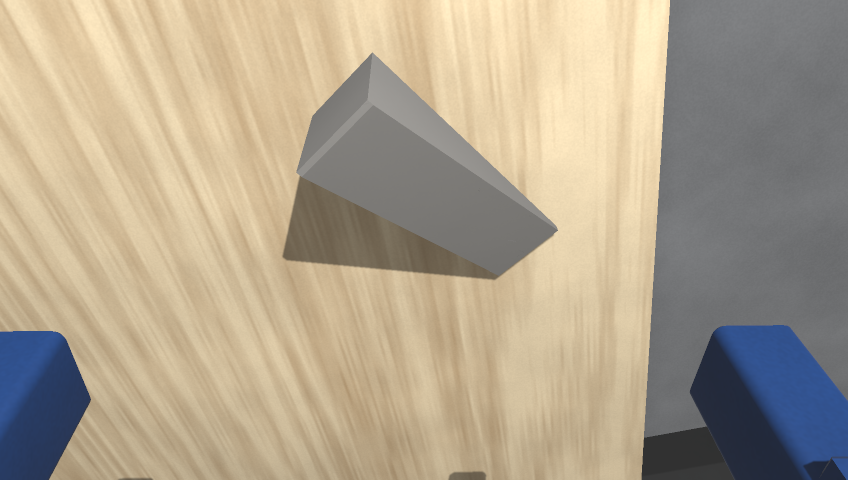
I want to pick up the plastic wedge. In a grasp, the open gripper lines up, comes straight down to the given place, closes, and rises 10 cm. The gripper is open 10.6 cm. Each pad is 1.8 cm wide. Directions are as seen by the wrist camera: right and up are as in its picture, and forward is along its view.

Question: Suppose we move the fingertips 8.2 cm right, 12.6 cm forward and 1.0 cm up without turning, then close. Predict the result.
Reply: A finger hits the plastic wedge on the way in.

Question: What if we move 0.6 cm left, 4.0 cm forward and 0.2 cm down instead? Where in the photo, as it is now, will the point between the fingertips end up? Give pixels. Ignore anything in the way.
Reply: [377, 337]

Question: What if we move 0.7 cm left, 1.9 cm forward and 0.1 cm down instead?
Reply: [364, 350]

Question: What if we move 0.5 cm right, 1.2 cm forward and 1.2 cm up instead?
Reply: [423, 286]

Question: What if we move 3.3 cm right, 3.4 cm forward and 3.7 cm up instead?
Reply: [547, 169]

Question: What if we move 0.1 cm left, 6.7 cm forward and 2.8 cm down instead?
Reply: [404, 413]

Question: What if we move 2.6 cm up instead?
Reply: [396, 210]
